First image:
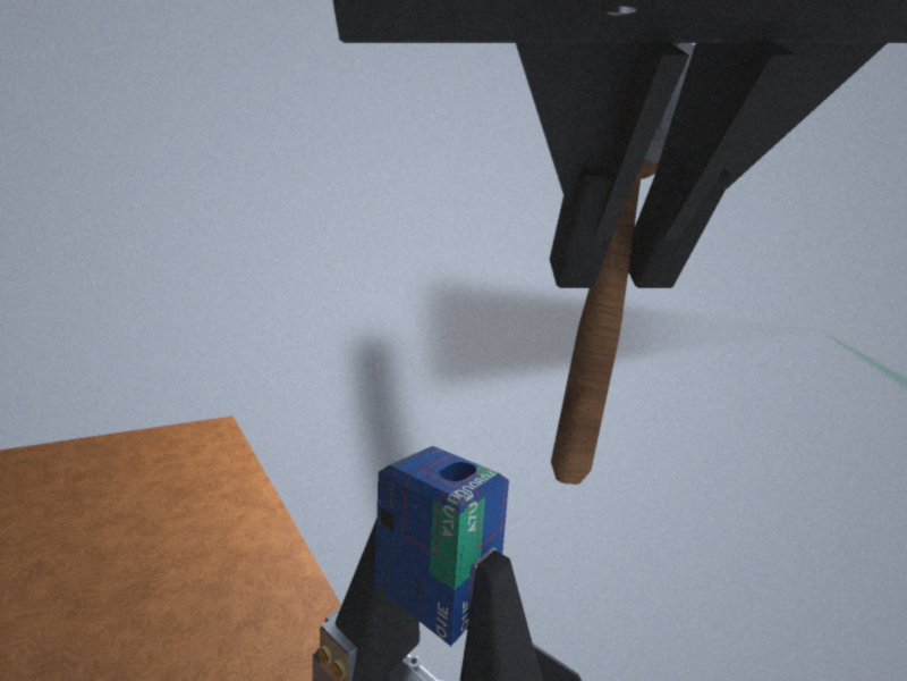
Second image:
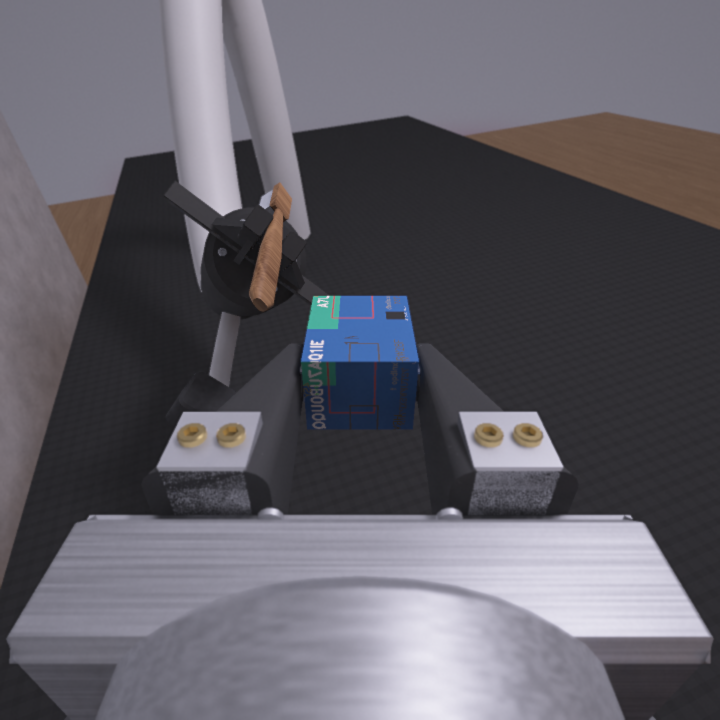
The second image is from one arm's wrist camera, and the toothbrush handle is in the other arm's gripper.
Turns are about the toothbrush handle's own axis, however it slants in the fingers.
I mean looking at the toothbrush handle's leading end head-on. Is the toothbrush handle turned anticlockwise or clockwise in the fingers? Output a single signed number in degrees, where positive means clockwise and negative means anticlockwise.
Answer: 21
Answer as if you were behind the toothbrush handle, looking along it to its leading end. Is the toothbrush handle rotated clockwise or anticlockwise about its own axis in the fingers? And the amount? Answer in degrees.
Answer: anticlockwise, 21°
